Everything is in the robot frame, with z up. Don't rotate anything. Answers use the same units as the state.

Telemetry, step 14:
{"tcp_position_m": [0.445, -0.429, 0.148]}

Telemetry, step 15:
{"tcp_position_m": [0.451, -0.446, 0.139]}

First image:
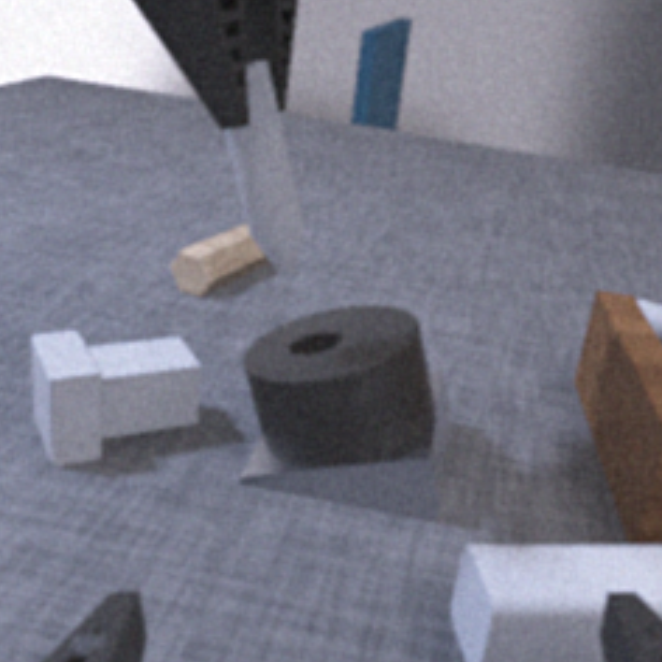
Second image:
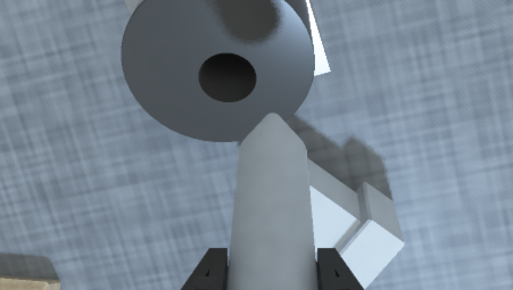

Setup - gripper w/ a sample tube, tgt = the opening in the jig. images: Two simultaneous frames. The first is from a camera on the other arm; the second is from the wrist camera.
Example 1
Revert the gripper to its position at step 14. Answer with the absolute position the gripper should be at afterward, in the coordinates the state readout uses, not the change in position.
[0.445, -0.429, 0.148]

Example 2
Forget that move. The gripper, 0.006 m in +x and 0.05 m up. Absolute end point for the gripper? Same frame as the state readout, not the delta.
[0.457, -0.446, 0.189]
